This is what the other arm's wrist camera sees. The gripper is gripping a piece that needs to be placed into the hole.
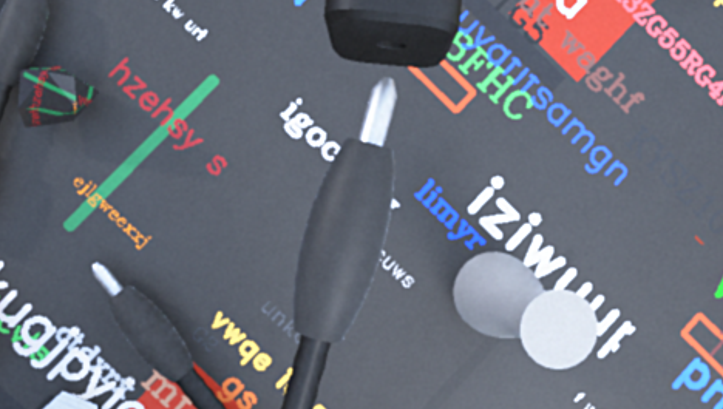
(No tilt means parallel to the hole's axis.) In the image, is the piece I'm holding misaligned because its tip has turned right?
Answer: Yes

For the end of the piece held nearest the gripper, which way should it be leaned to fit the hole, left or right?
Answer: right

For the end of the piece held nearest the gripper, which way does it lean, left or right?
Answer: left
